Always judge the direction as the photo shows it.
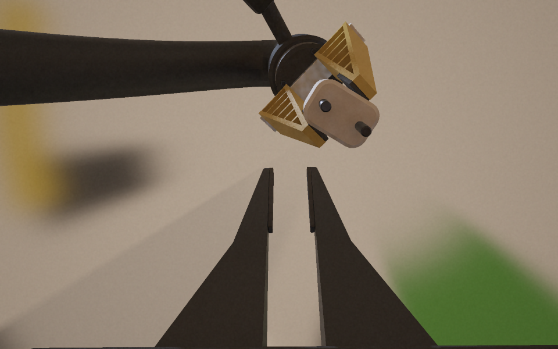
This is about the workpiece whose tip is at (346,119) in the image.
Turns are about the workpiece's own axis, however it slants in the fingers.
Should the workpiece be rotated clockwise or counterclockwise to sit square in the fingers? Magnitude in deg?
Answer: Clockwise, 13.7°
